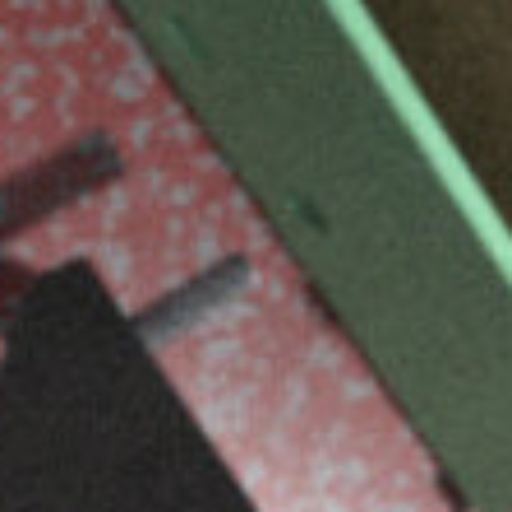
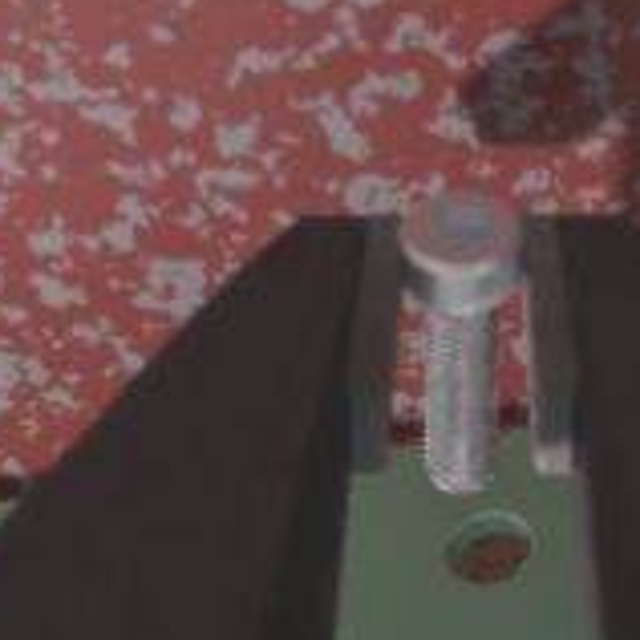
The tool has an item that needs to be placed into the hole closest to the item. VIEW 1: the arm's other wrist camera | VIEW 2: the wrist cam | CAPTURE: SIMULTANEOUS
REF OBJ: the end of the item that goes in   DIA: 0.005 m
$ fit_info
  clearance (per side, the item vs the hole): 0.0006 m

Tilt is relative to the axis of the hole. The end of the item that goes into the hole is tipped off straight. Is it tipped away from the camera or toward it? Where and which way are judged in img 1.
away
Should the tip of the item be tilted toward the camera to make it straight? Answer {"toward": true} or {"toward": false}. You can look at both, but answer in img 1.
{"toward": true}
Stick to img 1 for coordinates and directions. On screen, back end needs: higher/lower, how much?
Lower, 10°
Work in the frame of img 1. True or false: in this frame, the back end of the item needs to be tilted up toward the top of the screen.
False
